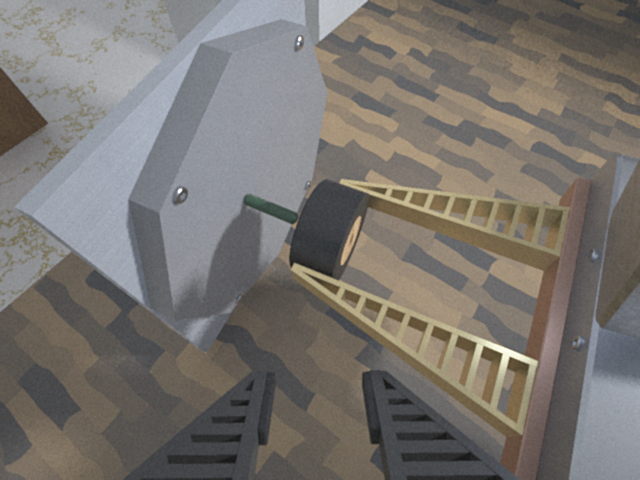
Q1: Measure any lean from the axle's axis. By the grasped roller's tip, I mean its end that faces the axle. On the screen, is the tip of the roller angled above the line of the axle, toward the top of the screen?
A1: No

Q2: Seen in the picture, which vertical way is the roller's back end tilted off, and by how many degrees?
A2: Up, 2°

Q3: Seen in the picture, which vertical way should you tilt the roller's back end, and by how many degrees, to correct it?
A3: Down, 2°
